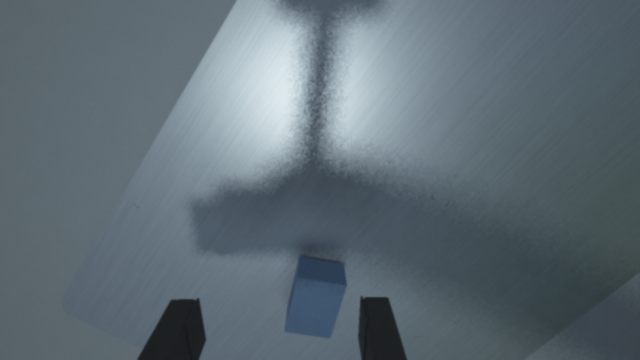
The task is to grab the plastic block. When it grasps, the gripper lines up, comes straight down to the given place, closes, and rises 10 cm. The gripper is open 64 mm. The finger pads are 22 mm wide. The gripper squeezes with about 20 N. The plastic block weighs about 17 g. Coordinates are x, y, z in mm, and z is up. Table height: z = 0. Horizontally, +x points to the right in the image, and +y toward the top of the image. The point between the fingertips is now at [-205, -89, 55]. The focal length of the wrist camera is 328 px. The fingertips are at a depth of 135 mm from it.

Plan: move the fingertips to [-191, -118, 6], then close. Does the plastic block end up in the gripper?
Yes

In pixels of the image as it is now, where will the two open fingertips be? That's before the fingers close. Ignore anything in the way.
[260, 293] and [370, 292]

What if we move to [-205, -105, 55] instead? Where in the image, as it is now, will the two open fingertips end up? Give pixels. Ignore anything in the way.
[207, 347] and [357, 345]

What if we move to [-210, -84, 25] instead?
[211, 263] and [342, 262]

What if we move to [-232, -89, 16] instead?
[173, 263] and [297, 261]

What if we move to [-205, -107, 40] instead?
[217, 325] and [353, 323]

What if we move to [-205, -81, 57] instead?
[198, 306] and [360, 304]

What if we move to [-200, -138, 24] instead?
[240, 344] and [356, 342]

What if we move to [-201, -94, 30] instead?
[229, 289] and [361, 287]

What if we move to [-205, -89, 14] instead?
[227, 259] and [349, 258]
